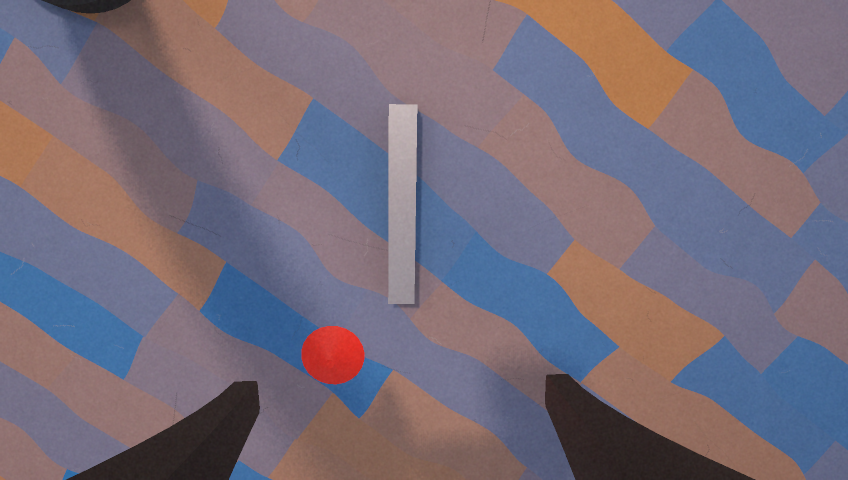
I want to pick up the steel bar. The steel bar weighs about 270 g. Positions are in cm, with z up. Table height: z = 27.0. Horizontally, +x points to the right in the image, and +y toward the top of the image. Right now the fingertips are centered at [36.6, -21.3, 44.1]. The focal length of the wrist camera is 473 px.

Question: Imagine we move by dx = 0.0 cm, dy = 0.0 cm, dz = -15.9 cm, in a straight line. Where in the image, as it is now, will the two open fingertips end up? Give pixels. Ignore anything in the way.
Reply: [339, 262] and [476, 260]

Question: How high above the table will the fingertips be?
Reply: 1.2 cm

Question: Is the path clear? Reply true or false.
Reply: true

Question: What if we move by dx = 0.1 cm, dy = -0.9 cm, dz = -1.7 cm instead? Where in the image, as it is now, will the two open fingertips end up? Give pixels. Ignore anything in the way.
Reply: [280, 393] and [534, 388]

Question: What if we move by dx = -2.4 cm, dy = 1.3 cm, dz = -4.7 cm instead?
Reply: [233, 303] and [455, 299]

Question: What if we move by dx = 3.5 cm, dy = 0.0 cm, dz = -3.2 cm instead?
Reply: [382, 349] and [616, 344]

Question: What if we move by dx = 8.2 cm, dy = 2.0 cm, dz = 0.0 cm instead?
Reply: [532, 332] and [820, 326]
